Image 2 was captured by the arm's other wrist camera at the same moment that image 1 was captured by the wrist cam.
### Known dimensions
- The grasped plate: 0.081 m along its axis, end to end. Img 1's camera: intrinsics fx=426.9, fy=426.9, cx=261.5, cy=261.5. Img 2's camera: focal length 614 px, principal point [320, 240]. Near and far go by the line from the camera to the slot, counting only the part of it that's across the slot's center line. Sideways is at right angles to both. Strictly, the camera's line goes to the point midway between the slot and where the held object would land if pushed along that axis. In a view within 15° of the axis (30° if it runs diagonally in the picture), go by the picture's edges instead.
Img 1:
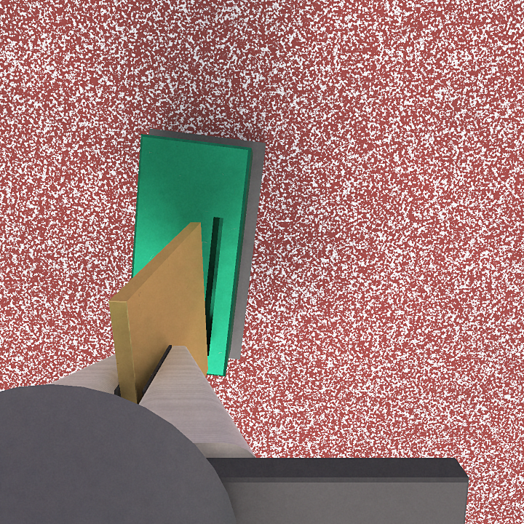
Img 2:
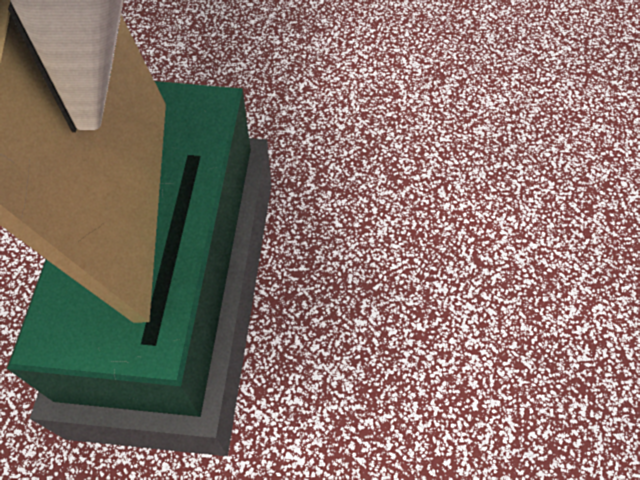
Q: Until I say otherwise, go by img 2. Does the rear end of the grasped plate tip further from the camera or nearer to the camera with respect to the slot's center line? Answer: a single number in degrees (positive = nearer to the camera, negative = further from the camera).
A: +5

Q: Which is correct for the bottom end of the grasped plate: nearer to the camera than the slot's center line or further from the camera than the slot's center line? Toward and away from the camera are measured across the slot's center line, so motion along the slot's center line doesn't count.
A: Further

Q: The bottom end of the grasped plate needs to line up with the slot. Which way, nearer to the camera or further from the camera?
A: Nearer

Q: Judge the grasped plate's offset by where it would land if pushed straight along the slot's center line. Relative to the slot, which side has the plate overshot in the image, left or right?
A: Left

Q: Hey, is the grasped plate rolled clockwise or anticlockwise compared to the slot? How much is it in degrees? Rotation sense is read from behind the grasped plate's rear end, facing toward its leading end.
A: 7° anticlockwise
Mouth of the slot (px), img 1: [211, 288]
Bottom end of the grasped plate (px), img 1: [199, 299]
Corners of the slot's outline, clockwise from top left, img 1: [213, 216], [223, 218], [208, 355], [199, 354]
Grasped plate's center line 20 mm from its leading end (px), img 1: [189, 320]
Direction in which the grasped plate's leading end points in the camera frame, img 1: [0.07, -0.31, 0.95]
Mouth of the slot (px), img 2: [173, 242]
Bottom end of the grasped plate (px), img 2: [150, 206]
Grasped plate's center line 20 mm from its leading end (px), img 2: [127, 173]
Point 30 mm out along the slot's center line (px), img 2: [152, 189]
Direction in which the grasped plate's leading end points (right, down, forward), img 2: [0.05, 0.37, 0.93]
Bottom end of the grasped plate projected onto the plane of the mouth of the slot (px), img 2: [165, 241]
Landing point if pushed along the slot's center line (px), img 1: [206, 288]
